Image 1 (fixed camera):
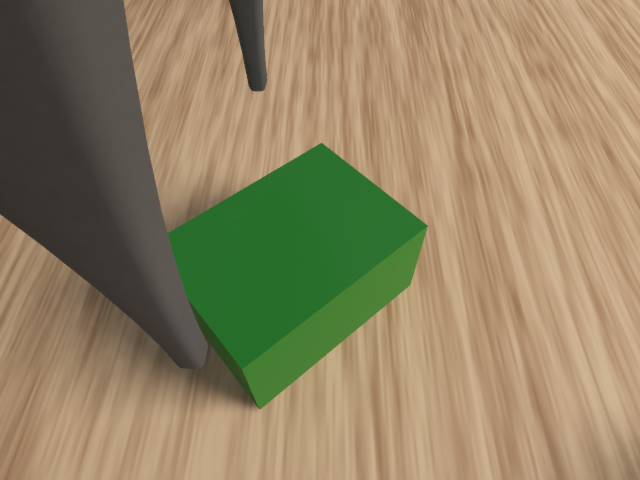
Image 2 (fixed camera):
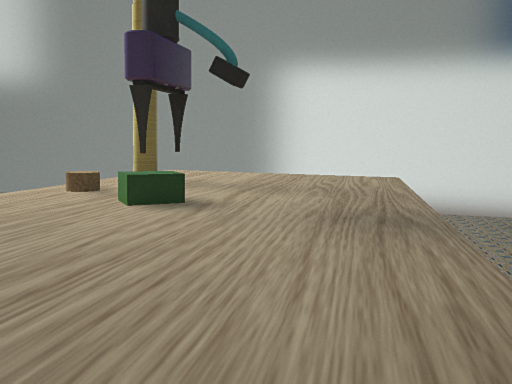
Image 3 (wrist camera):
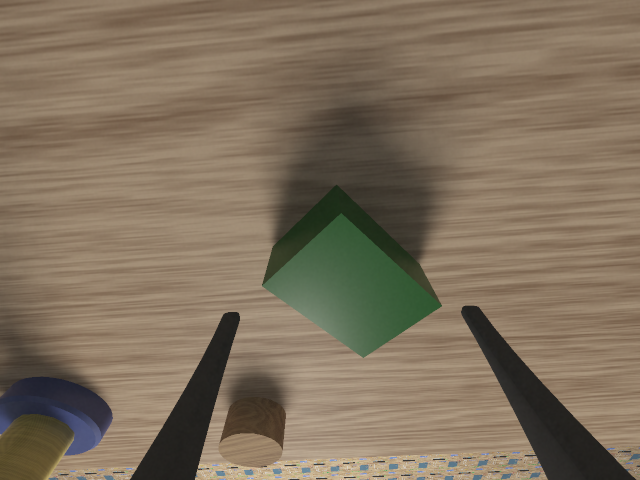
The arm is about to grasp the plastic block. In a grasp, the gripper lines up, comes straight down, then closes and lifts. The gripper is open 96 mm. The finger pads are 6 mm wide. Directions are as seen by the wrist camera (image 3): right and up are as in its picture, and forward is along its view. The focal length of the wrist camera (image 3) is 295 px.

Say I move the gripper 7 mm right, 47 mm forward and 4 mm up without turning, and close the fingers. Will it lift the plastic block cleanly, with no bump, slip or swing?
Yes.

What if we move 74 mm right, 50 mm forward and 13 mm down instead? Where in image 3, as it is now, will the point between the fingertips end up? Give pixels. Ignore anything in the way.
[464, 314]

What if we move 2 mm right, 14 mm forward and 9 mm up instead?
[350, 286]

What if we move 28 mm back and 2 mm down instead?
[358, 338]

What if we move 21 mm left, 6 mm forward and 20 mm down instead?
[301, 354]

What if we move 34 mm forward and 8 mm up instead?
[343, 282]

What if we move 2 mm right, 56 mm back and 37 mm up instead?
[381, 218]

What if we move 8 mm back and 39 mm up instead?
[351, 222]
